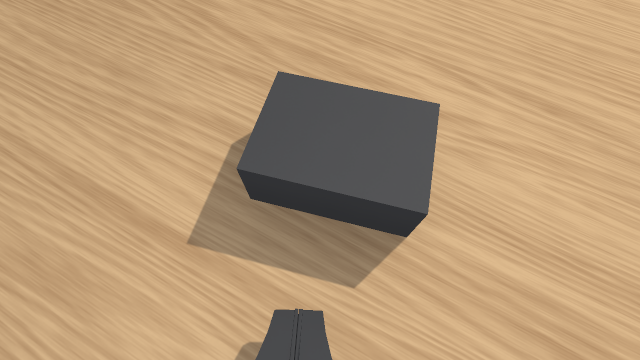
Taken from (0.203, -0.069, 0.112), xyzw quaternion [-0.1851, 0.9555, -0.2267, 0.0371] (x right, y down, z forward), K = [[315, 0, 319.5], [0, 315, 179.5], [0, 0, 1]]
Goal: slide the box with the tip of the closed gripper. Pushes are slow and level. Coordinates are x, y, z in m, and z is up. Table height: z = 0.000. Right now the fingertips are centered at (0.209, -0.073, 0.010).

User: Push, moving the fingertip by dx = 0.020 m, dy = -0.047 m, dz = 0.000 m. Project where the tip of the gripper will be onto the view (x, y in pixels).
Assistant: (299, 166)

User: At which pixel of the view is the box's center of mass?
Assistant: (341, 153)

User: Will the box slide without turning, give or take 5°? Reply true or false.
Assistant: false
